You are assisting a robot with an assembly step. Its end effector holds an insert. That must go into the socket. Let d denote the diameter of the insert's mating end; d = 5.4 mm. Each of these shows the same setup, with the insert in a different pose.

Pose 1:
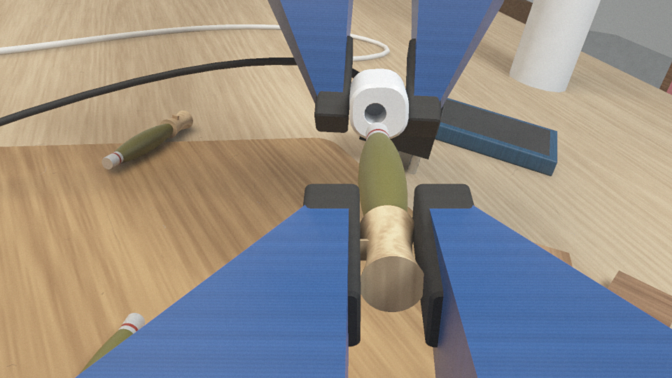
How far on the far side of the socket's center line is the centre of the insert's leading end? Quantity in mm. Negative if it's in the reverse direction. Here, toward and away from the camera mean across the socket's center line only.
0.0
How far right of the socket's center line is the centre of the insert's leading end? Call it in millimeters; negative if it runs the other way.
0.0
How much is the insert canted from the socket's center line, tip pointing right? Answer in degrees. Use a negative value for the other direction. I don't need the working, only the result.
0
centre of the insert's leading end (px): (377, 132)
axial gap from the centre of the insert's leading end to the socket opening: 14.7 mm

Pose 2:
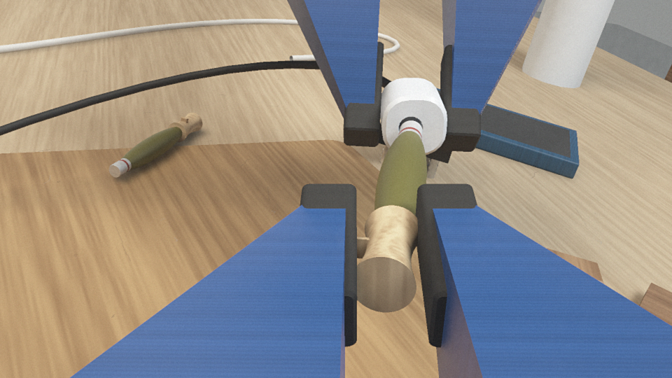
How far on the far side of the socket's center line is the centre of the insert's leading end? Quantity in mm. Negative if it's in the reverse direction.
0.0
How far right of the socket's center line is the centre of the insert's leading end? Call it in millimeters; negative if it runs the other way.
0.0
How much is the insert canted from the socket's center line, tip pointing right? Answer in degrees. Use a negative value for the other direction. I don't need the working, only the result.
8
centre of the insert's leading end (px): (411, 131)
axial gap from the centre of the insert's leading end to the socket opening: 1.8 mm

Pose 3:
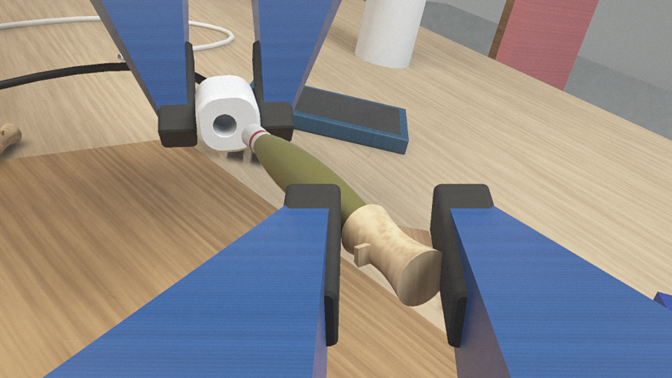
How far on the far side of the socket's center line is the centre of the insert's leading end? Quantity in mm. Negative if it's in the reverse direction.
-0.8
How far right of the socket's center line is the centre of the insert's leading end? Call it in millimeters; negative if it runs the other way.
5.7
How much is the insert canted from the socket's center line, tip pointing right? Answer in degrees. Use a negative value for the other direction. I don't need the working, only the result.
-17
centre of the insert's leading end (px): (252, 134)
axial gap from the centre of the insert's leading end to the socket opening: 11.2 mm

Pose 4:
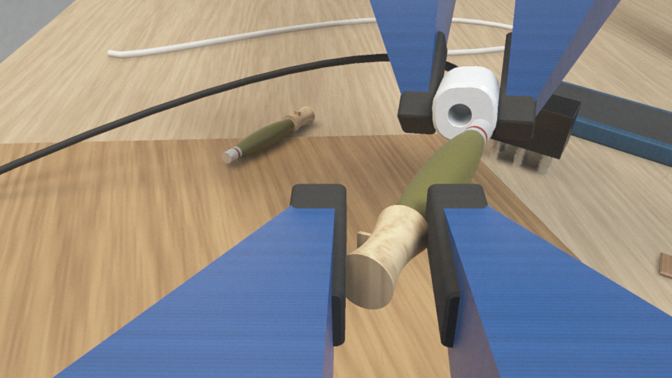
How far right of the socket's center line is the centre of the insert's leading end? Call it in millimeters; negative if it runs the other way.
5.6
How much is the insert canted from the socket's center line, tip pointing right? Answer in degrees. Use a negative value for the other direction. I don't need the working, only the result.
11
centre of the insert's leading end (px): (481, 129)
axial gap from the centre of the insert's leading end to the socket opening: 8.3 mm

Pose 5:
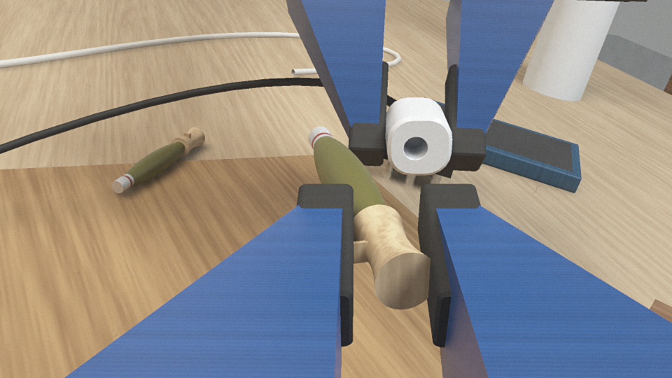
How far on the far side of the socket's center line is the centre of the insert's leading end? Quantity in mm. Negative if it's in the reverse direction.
-4.6
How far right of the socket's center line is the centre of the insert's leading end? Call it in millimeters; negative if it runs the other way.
-22.6
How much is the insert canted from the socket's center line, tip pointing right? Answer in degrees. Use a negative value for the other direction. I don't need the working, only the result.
-14
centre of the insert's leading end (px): (319, 137)
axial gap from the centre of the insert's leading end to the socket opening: 0.8 mm

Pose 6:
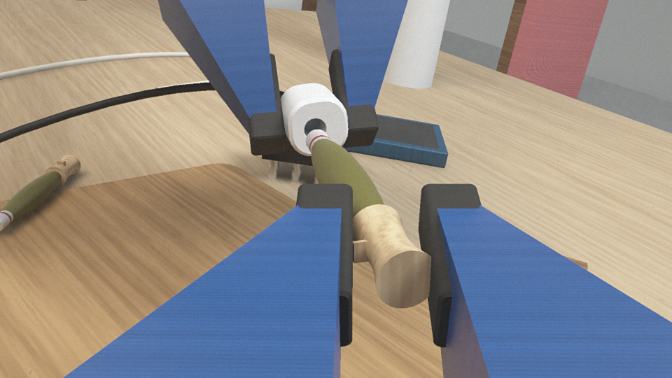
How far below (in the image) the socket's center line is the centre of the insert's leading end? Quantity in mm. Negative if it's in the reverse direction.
-0.6
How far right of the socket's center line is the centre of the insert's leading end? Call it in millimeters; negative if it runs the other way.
-1.7
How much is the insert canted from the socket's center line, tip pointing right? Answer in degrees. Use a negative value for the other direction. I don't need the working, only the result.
0
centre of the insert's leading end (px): (316, 139)
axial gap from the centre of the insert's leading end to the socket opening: 10.1 mm

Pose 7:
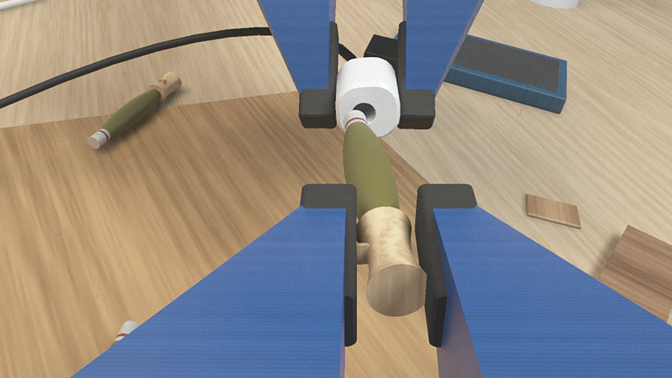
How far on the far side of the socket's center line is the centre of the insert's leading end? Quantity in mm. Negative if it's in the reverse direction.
0.0
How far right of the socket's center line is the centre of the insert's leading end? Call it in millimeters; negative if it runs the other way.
-2.2
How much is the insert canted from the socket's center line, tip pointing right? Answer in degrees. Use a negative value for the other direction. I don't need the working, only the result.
-5
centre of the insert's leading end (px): (354, 120)
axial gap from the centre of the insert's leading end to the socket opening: 3.2 mm

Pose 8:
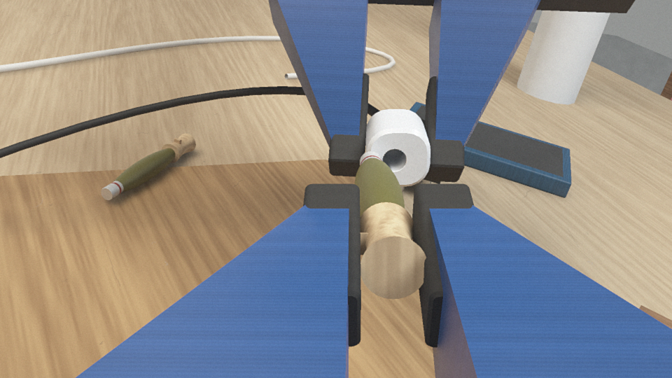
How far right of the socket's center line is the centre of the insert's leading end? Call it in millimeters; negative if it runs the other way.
-5.7
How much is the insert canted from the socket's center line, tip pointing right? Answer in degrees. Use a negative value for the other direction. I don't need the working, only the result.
-2
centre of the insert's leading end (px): (370, 162)
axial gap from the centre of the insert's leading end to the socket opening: 0.6 mm
